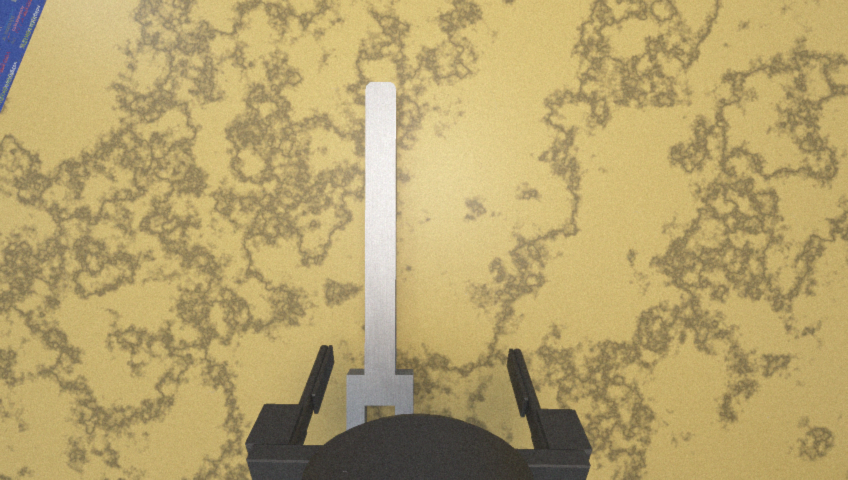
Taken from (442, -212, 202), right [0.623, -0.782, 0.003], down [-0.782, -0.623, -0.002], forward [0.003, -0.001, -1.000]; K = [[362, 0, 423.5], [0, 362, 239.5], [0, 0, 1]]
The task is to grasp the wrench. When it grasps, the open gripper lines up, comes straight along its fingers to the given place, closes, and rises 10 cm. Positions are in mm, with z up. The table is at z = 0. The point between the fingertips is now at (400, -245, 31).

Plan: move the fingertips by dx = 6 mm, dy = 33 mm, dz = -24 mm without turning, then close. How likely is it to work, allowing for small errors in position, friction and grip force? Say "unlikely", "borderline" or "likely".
likely

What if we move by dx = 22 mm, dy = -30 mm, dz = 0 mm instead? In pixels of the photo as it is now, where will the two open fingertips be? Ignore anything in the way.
(411, 356) and (585, 359)

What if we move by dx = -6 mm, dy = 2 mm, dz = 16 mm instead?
(313, 372) and (504, 376)

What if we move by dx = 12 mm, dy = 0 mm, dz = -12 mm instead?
(354, 327) and (516, 330)

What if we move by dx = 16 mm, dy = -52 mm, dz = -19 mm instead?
(438, 380) and (594, 383)

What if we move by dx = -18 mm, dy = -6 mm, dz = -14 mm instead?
(327, 379) and (488, 382)

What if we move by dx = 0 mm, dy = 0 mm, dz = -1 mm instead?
(334, 353) and (507, 356)

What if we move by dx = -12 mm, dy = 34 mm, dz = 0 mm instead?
(262, 328) and (436, 331)
